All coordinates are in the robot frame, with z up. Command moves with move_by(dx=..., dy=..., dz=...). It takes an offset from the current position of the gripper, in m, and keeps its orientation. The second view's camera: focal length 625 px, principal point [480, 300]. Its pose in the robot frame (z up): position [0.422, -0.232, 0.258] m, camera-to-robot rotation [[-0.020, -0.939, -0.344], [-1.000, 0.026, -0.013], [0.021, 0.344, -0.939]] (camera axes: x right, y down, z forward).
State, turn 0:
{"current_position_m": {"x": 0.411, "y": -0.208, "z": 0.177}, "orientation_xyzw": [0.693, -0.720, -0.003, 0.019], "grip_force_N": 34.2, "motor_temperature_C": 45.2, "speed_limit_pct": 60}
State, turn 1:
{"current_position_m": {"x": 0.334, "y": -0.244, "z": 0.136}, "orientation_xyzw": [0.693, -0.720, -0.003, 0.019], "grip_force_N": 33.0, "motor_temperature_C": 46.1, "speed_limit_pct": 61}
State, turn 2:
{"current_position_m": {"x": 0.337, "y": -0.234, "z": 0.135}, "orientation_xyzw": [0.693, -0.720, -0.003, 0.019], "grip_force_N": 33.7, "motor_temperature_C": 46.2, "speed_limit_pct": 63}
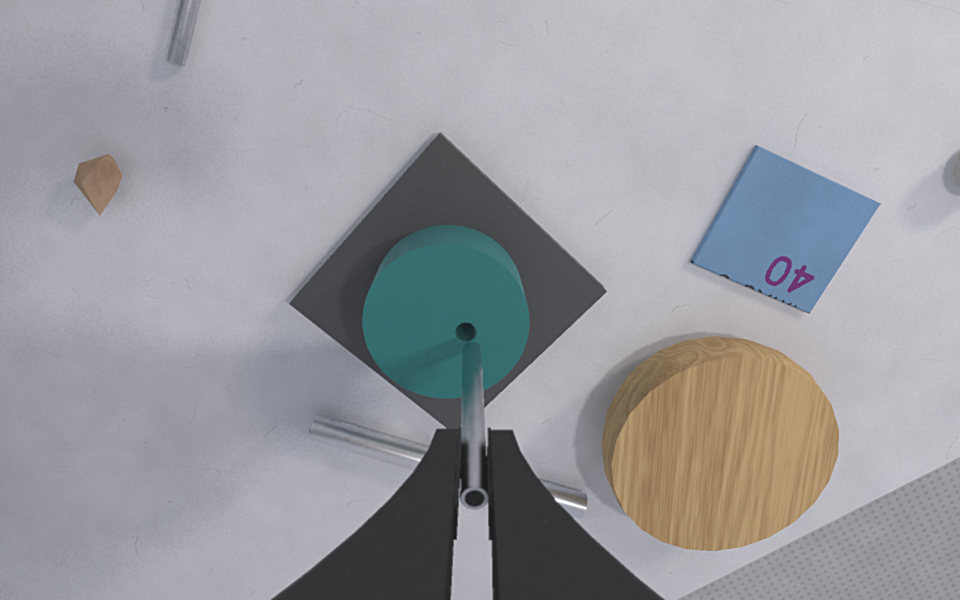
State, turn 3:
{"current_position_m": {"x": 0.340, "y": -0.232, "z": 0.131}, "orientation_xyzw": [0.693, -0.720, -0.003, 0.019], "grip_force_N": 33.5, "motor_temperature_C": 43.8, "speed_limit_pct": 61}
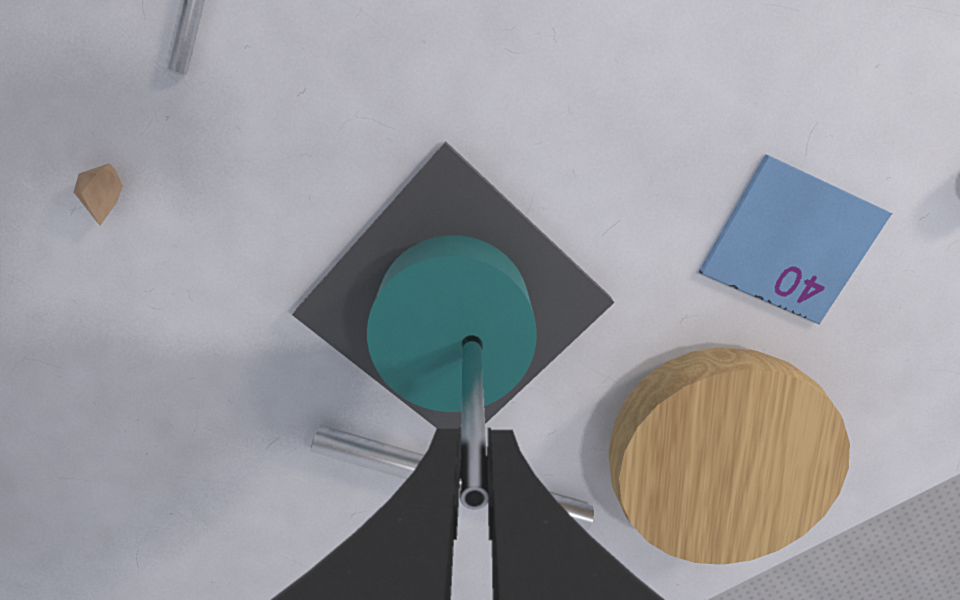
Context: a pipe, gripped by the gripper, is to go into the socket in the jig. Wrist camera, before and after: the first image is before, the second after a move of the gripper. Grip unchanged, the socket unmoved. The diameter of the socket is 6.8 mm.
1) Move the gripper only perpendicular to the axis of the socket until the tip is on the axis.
move_by(dx=0.000, dy=0.000, dz=0.000)
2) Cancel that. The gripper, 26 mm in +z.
move_by(dx=0.000, dy=0.000, dz=0.026)
